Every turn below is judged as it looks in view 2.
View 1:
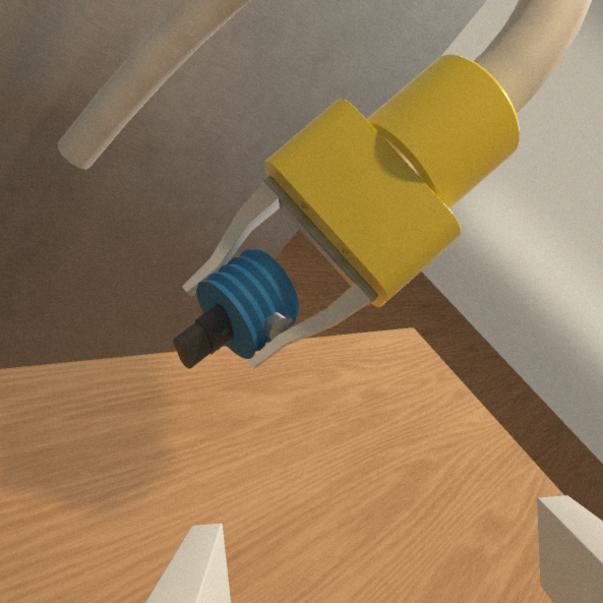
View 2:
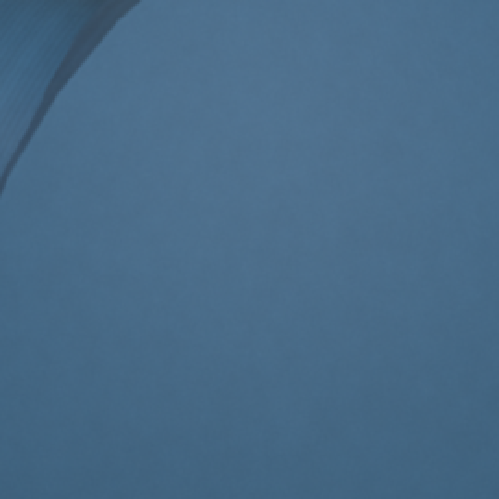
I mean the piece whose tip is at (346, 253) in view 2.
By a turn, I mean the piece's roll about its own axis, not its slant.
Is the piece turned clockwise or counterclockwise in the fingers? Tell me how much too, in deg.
clockwise, 30°
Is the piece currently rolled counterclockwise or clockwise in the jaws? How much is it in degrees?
clockwise, 30°
